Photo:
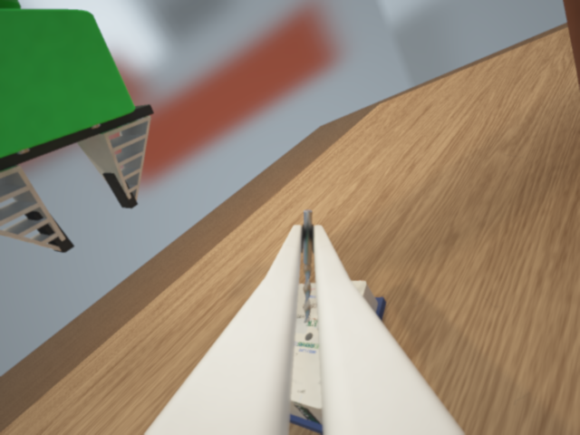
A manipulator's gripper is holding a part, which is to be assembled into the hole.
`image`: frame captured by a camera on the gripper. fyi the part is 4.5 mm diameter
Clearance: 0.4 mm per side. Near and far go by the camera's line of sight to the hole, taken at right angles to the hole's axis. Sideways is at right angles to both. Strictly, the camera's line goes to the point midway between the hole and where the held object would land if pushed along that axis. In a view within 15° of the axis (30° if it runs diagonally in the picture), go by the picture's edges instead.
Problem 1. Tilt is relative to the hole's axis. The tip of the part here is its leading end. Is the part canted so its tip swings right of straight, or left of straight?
Left
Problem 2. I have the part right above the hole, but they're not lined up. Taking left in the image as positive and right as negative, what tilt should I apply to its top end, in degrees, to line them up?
31.2°
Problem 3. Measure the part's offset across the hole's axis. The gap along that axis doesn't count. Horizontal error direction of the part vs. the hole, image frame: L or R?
R
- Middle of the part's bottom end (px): (306, 321)
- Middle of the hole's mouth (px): (308, 336)
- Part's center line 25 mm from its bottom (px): (307, 280)
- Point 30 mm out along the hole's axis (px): (281, 300)
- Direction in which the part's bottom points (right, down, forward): [0.01, 0.97, 0.25]
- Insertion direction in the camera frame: [0.51, 0.79, 0.35]
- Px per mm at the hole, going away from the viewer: 1.3
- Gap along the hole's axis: 8.3 mm
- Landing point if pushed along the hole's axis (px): (314, 330)
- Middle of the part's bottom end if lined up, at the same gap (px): (301, 327)
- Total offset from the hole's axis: 4.3 mm
